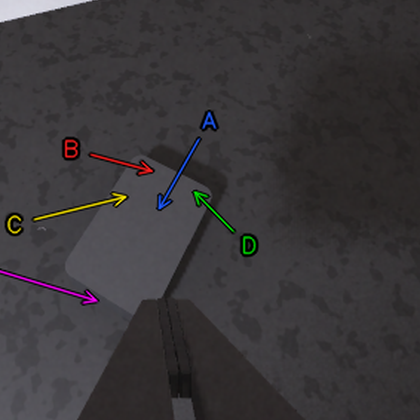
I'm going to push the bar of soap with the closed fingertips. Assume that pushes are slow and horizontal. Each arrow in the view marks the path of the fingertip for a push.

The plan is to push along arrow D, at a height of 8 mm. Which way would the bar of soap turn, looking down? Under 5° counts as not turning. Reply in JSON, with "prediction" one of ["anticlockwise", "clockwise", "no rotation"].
{"prediction": "anticlockwise"}
